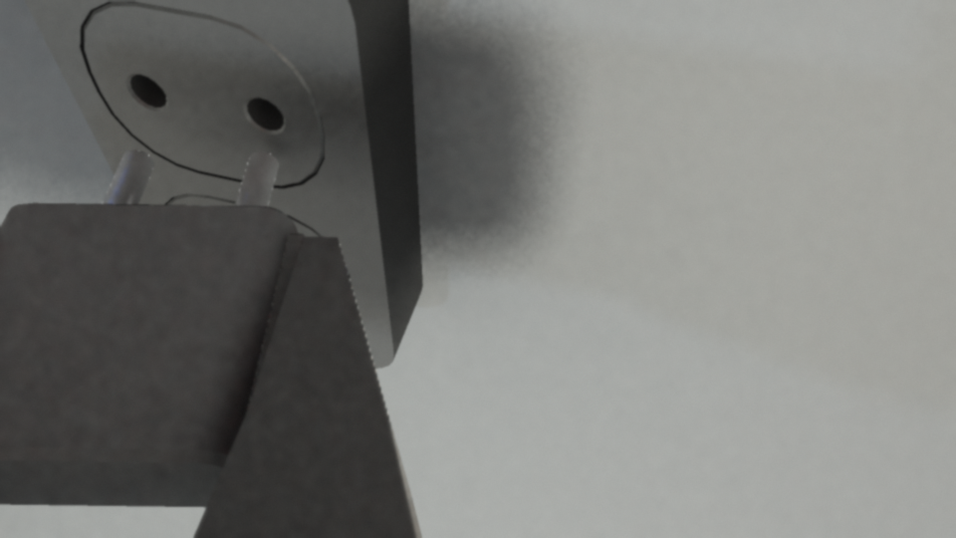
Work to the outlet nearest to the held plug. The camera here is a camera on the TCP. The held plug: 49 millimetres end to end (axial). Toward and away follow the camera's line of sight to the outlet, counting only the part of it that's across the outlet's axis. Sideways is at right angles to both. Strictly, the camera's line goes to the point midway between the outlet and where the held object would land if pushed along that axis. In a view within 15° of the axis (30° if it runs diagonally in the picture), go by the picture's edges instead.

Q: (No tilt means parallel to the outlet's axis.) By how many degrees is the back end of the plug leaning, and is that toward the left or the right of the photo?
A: 13.9°, toward the right.

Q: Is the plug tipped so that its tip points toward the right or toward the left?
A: Its tip points toward the left.

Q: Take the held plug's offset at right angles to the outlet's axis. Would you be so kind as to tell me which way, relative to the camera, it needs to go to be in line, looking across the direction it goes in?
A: Toward the camera

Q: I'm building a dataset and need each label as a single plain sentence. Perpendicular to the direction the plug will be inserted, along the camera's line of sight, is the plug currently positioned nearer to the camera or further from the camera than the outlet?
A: It is positioned further from the camera.

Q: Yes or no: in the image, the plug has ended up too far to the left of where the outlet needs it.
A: No

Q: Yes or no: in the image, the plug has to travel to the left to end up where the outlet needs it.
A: Yes

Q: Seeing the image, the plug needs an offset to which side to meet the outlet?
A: The left
